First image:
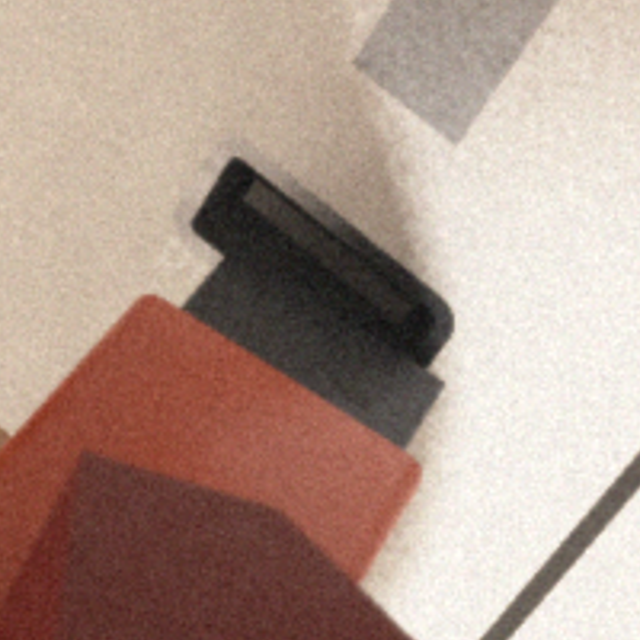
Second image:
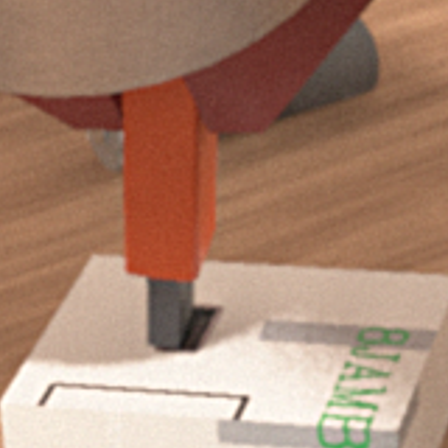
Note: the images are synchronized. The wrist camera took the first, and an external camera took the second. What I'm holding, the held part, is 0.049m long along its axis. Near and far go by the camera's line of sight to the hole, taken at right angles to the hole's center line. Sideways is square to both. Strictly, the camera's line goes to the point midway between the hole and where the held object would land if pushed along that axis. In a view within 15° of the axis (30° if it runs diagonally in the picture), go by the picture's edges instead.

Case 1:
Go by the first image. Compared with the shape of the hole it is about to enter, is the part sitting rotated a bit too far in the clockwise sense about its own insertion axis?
No
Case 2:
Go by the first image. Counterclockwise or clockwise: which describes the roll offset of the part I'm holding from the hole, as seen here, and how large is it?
Counterclockwise, 3.7°.
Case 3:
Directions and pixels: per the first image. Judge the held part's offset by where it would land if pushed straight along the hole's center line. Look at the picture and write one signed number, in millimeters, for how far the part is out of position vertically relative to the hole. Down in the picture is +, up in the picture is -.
+2.9 mm
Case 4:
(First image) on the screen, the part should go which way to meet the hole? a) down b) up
b
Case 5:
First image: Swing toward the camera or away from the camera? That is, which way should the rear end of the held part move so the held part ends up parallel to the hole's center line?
away
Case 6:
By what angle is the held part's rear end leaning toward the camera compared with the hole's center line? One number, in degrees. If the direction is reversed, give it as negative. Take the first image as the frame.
6.9
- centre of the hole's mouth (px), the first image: (311, 271)
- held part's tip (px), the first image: (319, 348)
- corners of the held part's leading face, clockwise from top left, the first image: (233, 243), (449, 380), (403, 451), (192, 317)
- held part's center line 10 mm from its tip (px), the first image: (253, 438)
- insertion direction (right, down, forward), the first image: [0.48, -0.49, 0.73]
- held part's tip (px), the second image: (171, 323)
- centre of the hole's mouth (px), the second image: (189, 328)
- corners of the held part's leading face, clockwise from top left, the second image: (163, 297), (195, 300), (178, 350), (146, 346)
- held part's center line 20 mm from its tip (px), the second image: (170, 201)
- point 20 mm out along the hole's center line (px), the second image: (179, 198)
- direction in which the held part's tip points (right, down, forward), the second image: [0.00, 0.86, 0.50]
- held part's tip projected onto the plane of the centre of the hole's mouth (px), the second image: (172, 336)
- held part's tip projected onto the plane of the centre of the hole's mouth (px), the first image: (337, 331)
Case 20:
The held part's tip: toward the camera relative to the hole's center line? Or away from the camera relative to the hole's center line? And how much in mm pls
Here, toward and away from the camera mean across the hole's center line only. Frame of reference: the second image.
toward, 2.0 mm
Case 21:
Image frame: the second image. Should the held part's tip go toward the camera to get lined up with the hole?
no
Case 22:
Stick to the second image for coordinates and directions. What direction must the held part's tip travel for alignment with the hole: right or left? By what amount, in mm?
right, 2.5 mm
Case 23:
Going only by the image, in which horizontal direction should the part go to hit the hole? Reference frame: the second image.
Rightward
